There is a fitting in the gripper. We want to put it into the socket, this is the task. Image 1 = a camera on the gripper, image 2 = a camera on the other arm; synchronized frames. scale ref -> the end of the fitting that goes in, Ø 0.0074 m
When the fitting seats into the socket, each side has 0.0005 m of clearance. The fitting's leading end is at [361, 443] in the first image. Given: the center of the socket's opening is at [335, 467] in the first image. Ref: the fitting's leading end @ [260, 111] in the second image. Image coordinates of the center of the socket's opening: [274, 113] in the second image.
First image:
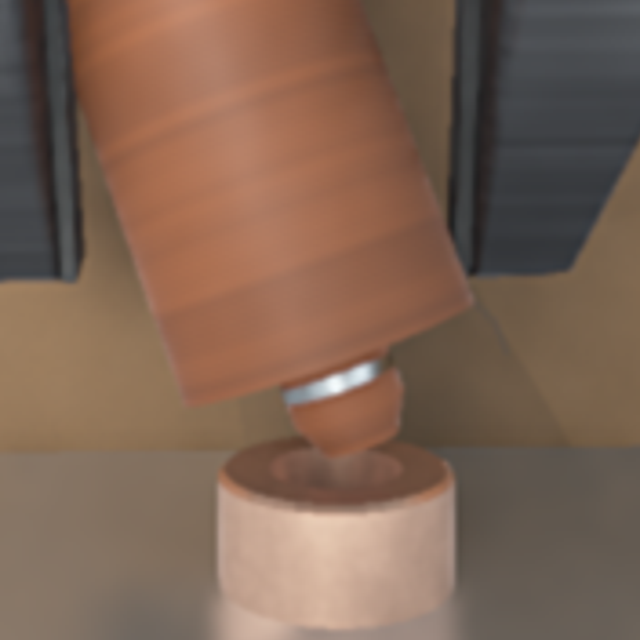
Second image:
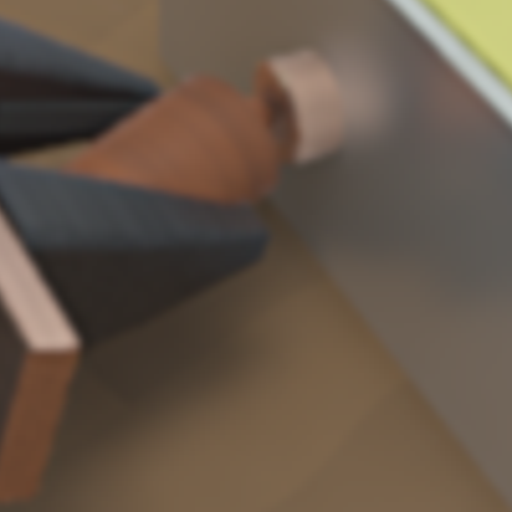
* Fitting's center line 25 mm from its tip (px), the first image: [230, 79]
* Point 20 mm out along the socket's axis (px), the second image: [145, 146]
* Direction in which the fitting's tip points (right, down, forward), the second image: [0.70, -0.55, 0.45]
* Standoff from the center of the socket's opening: 1.4 mm
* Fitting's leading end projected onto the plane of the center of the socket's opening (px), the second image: [268, 109]
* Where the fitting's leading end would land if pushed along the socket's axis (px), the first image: [361, 464]

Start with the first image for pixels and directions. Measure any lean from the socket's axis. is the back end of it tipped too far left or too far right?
left

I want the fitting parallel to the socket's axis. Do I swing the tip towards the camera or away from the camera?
Away

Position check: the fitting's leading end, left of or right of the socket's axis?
Right

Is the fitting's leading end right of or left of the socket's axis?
Right

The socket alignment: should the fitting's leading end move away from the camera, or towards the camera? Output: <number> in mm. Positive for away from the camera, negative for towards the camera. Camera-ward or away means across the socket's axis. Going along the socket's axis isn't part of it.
-0.6
